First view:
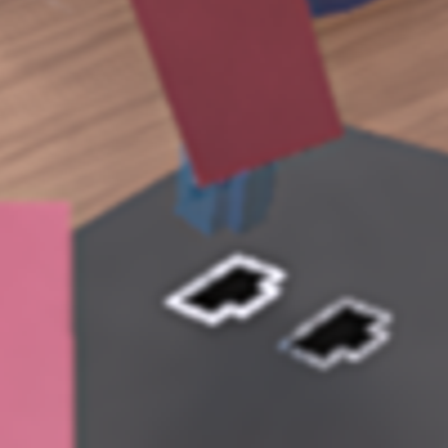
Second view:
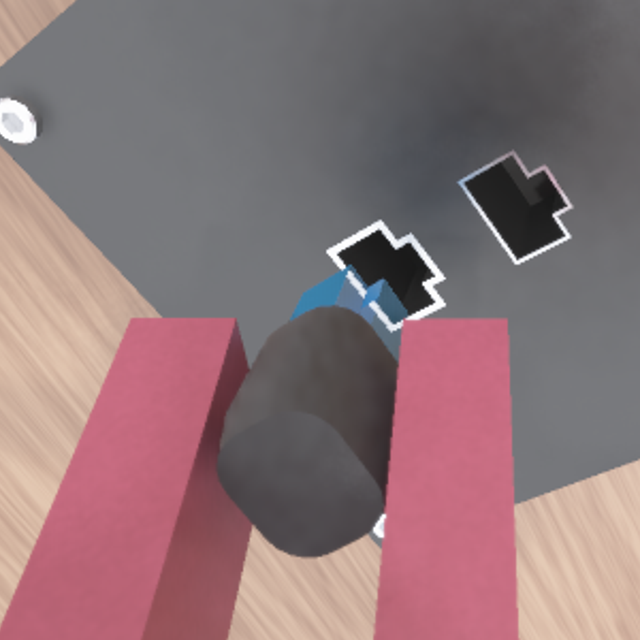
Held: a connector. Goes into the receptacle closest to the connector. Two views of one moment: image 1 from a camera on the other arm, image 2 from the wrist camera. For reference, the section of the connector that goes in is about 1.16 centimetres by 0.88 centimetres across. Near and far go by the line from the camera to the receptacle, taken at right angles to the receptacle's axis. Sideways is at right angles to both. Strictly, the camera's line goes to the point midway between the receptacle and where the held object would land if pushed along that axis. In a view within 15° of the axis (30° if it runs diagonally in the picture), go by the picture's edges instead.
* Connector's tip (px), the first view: x=223, y=209
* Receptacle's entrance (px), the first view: x=225, y=288
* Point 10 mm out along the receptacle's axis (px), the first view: x=215, y=225
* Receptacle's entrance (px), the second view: x=386, y=278
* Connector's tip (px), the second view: x=356, y=318
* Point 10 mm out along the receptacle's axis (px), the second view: x=366, y=321
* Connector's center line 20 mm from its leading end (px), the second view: x=329, y=400
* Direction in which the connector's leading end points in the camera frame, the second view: [0.00, -0.39, 0.92]
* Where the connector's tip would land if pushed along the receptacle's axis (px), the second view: x=381, y=267
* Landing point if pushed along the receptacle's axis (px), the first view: x=236, y=284
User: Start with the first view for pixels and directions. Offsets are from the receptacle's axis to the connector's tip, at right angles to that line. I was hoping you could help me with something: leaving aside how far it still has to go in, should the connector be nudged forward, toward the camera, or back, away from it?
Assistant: forward
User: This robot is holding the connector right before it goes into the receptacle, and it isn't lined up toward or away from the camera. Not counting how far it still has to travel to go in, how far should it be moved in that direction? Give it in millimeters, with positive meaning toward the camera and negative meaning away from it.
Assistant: +0.7 mm
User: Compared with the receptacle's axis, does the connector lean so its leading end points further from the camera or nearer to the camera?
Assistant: Further
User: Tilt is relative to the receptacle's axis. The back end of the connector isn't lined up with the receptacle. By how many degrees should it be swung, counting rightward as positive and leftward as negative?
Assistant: -12°
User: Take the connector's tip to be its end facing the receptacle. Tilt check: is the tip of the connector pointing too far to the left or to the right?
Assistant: left
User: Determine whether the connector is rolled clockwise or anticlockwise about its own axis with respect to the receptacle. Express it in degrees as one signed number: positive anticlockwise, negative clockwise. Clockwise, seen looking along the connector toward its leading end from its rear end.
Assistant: -2
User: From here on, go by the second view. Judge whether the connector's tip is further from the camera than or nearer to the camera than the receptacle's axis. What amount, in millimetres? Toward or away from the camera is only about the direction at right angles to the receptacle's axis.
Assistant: 1.2 mm nearer
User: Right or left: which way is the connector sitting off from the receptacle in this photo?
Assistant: left
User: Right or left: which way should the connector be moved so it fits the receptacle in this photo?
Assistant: right
